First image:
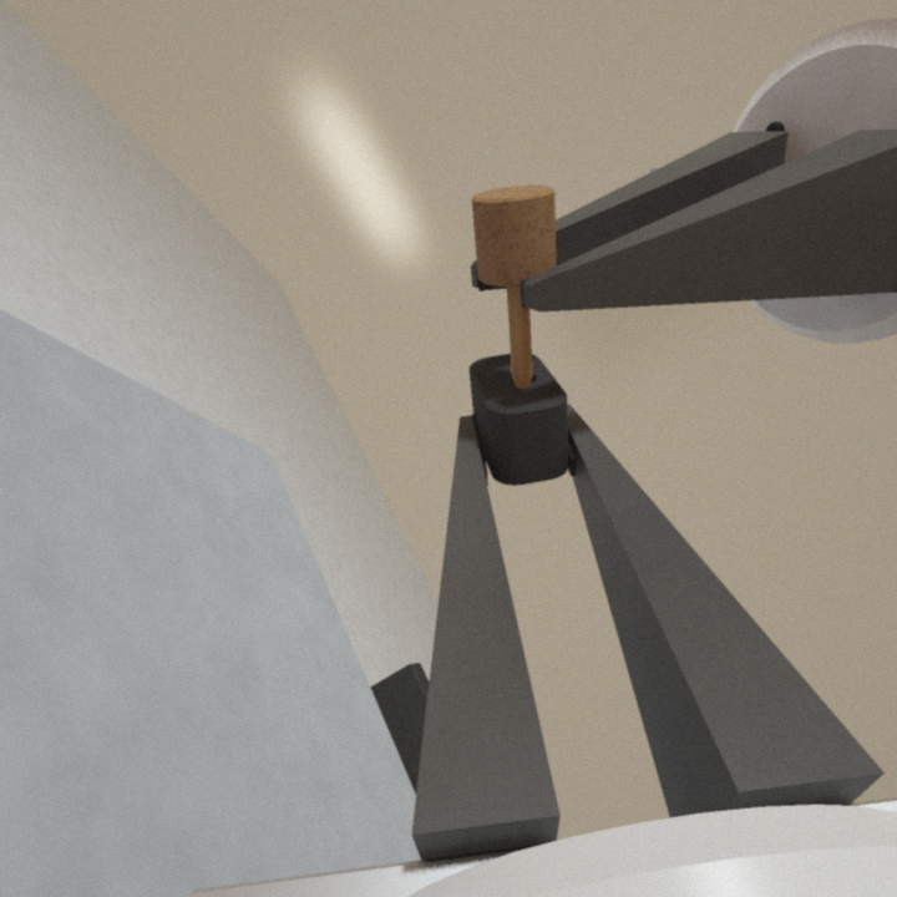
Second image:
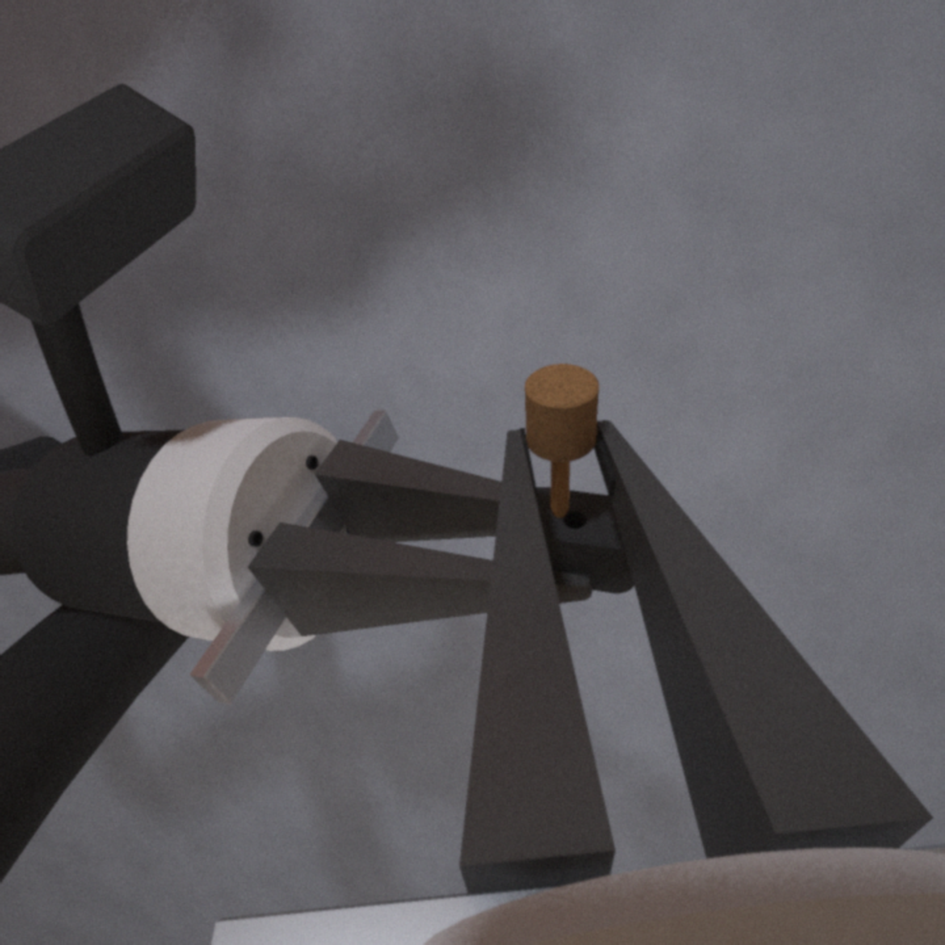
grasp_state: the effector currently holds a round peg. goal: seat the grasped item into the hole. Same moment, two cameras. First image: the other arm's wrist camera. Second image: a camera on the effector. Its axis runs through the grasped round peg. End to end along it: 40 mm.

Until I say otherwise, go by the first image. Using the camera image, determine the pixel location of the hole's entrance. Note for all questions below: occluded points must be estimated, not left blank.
[524, 378]

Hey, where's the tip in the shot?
[522, 385]

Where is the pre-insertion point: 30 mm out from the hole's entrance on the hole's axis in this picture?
[517, 243]

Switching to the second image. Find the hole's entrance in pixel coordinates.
[575, 519]

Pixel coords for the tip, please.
[559, 513]

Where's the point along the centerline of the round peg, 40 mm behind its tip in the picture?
[561, 384]

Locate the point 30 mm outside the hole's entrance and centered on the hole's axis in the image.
[578, 427]

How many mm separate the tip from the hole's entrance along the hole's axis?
0 mm

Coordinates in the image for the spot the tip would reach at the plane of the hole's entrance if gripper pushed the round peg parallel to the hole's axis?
[559, 513]

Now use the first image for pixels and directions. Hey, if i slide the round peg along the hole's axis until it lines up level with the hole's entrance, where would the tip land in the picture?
[522, 386]

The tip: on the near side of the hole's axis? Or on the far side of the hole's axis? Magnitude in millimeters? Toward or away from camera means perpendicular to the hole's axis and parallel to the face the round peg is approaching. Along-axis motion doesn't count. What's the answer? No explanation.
Near side, 4 mm

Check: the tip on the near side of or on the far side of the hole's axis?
Near side

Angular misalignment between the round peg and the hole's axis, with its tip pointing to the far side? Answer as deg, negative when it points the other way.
0.0
